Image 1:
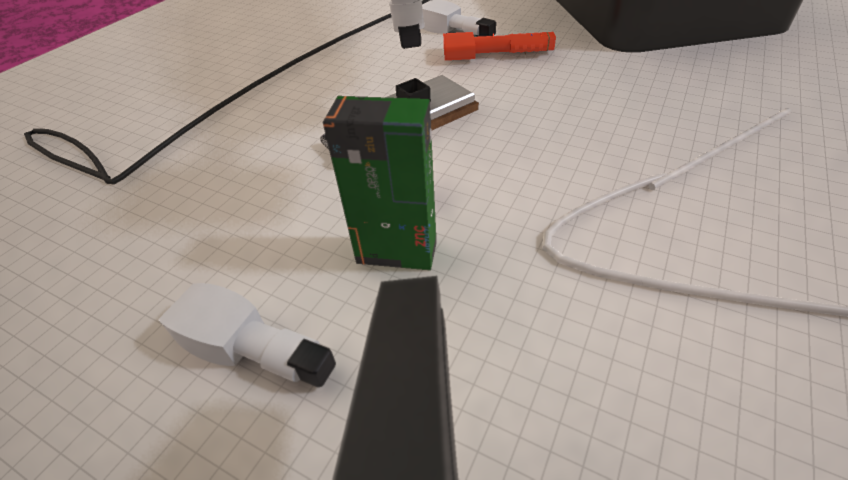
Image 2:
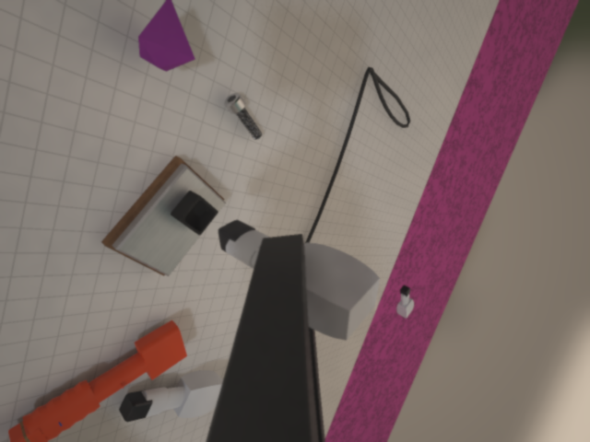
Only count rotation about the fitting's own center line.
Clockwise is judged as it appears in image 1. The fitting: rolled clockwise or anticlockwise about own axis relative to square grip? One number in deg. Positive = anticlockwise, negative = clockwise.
-9
